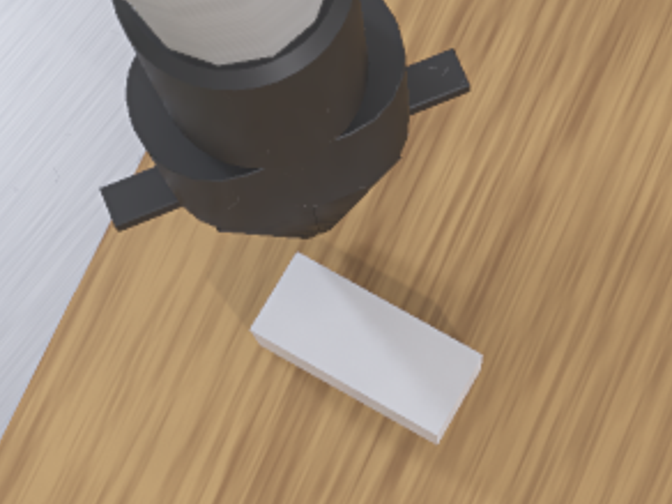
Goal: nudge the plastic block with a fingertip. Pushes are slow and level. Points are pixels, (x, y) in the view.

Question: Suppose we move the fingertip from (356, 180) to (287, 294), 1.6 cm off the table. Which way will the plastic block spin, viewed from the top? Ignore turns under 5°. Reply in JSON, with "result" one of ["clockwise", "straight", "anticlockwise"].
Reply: {"result": "anticlockwise"}
